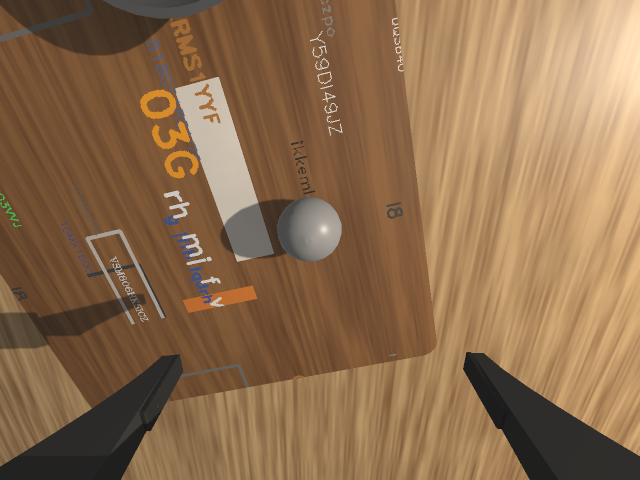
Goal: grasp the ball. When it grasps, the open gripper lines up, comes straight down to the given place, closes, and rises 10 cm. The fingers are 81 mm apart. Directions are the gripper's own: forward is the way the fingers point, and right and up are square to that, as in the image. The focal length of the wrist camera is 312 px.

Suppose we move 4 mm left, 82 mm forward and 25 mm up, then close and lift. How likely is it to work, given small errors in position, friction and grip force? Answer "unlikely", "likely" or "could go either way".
unlikely
